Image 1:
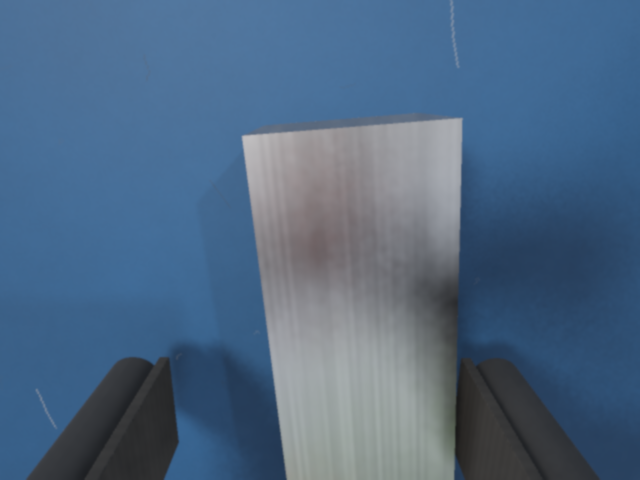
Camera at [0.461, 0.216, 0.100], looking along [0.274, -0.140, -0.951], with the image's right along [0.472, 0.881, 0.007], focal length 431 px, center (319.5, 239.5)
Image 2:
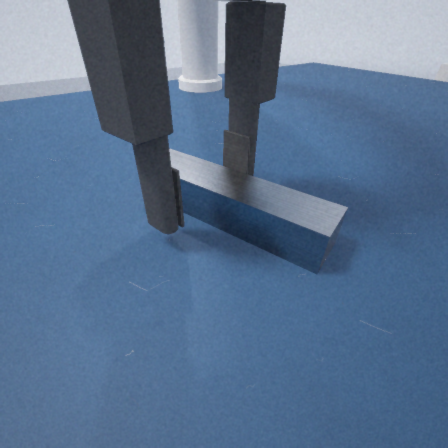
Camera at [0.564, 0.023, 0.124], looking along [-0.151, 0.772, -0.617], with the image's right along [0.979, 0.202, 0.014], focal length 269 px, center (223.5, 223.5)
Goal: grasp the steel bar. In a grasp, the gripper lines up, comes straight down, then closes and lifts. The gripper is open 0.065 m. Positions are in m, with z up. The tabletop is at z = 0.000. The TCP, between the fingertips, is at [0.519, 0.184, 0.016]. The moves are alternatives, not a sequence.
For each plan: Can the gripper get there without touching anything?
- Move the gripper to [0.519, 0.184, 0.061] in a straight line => Yes
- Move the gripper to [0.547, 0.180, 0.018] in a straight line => Yes
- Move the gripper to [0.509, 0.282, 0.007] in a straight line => No
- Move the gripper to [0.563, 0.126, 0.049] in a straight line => No
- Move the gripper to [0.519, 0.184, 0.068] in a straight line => Yes
